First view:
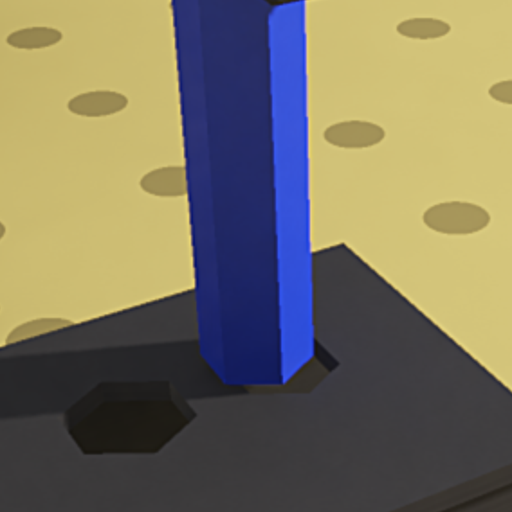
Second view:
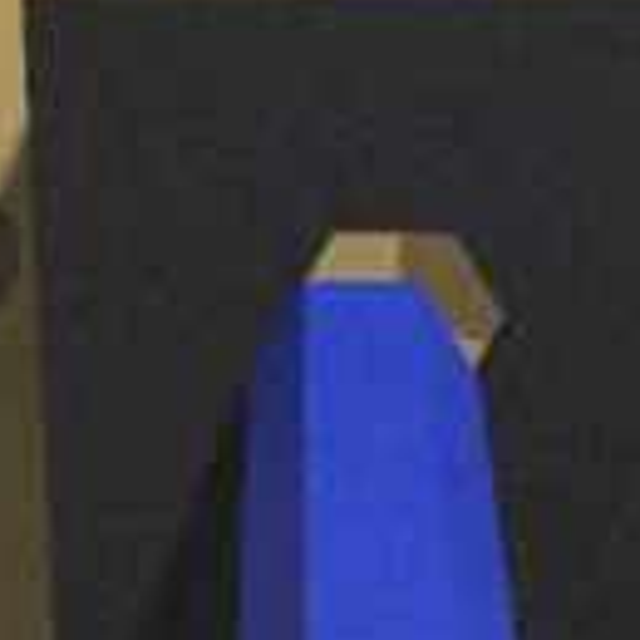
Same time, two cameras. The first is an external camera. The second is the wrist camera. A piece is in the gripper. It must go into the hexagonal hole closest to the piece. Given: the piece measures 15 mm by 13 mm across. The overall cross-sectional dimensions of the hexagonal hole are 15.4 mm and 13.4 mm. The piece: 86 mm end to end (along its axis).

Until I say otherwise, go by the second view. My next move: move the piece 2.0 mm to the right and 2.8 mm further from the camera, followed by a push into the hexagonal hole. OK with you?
Not yet. That move goes the wrong way. Swing the piece's tail end 3 deg to the left, pivoting on its tip. Move the piece 2.0 mm to the right and 2.8 mm nearer to the camera. Then push it straight in.
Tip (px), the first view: [257, 359]
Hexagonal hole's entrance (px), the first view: [282, 364]
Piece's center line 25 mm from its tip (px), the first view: [248, 198]
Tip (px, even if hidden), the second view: [362, 366]
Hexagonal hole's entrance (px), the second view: [394, 326]
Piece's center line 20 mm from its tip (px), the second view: [369, 495]
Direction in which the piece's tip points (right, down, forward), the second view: [0.01, -0.33, 0.94]
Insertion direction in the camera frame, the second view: [0.07, -0.33, 0.94]
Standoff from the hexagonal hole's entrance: 0.5 mm
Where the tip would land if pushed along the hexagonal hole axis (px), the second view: [362, 363]
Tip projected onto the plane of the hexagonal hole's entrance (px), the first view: [257, 362]

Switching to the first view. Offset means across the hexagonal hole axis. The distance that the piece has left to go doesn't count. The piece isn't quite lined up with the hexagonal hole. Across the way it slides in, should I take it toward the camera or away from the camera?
toward

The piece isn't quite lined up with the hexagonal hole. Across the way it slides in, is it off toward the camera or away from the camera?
away
